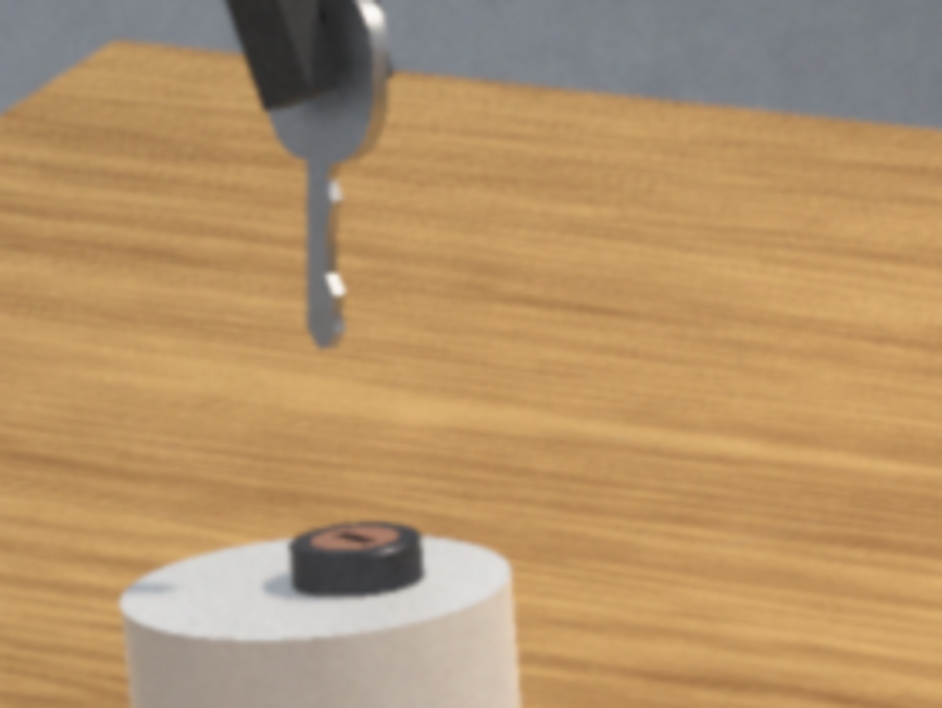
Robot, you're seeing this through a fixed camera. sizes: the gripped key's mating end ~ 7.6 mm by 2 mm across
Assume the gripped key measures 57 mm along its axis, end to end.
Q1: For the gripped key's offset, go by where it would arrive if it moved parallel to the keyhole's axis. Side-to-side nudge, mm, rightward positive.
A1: 2.0 mm
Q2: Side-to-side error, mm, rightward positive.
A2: -2.0 mm
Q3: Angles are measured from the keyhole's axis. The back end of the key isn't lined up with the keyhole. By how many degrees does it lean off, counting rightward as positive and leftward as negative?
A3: +4.4°
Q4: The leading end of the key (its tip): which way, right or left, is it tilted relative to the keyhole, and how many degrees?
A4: Left, 4.4°
